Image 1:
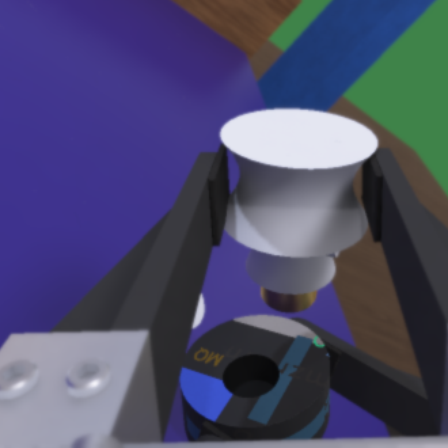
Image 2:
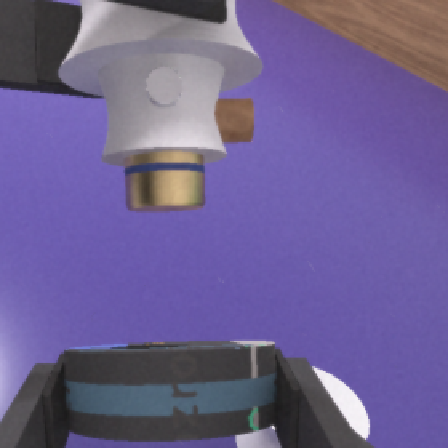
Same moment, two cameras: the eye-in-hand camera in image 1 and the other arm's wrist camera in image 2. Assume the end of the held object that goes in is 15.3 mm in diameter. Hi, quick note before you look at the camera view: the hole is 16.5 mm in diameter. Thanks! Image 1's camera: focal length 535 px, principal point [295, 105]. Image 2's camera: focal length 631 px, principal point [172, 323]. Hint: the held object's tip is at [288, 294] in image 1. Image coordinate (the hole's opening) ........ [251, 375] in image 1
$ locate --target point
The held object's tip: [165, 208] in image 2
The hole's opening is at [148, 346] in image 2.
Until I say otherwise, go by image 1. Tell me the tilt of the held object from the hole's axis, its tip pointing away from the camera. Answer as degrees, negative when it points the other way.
2.7
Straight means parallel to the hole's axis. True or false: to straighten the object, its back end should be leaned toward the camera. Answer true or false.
false
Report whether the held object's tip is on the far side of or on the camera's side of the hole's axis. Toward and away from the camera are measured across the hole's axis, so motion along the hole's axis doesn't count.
Camera's side
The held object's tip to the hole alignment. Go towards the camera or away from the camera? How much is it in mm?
Away, 1 mm
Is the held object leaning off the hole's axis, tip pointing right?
No
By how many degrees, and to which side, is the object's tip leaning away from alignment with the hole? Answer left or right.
4.4 degrees, left
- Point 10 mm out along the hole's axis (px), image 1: [249, 346]
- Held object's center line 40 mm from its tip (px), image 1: [297, 161]
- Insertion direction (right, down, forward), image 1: [0.02, 0.96, 0.28]
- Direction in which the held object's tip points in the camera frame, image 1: [-0.06, 0.95, 0.32]
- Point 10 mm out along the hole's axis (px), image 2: [147, 299]
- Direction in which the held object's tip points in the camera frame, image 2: [0.04, 0.99, 0.10]
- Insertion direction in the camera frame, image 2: [0.03, 1.00, 0.01]
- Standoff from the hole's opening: 27 mm
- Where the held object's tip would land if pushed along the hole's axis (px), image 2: [170, 348]
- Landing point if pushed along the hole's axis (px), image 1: [290, 375]
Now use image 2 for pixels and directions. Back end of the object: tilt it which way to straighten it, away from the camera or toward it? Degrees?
Away from the camera, 5.2°
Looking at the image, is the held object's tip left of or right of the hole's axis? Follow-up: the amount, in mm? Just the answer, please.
Right, 4 mm
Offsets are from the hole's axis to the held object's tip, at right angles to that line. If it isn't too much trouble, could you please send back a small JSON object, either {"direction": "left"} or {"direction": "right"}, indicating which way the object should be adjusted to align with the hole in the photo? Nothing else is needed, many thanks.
{"direction": "left"}
